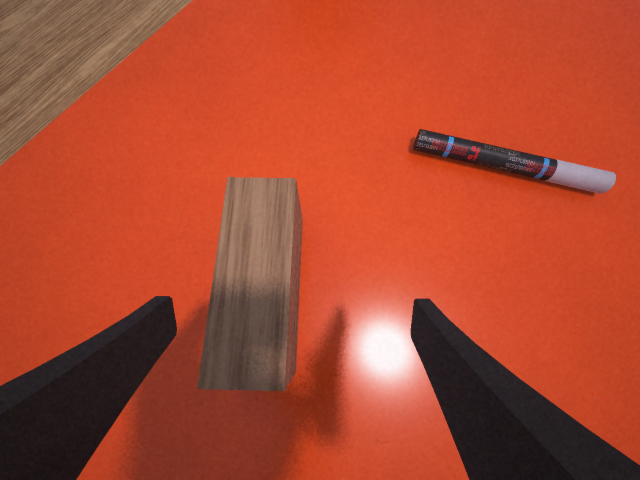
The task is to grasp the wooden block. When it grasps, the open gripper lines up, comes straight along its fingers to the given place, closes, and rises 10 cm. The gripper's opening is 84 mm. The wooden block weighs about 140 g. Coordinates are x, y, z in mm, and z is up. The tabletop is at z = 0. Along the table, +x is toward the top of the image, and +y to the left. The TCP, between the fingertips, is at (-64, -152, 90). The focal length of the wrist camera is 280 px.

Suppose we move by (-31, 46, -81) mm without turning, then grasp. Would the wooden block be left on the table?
Yes.

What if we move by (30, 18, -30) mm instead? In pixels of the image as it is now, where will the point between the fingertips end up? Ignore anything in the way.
(264, 256)

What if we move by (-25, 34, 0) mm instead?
(186, 393)
